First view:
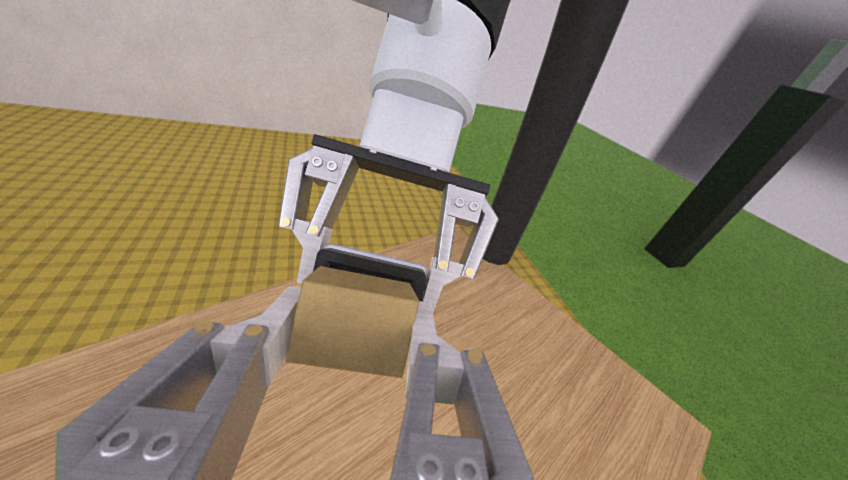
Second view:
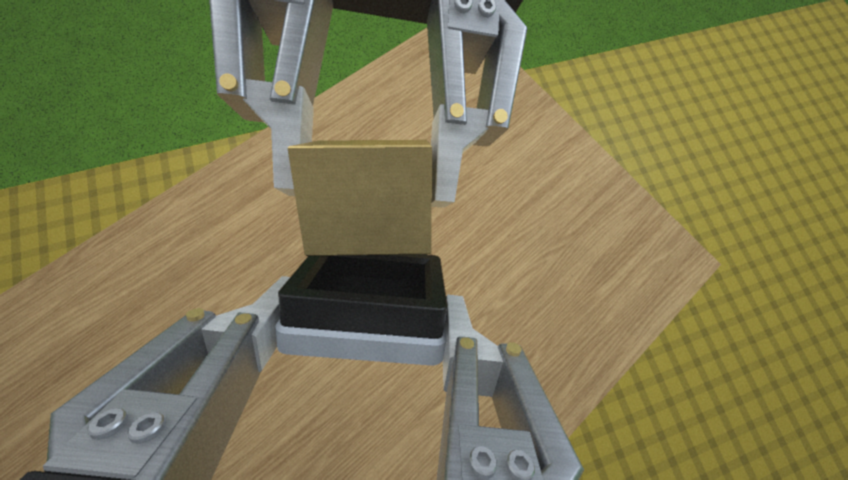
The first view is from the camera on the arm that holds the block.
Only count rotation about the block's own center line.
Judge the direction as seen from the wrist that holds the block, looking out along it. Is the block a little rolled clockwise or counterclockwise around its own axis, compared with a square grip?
Clockwise

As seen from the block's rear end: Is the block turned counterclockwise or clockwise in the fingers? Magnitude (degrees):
Clockwise, 5.2°

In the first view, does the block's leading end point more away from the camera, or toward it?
Away

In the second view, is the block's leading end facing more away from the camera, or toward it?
Away
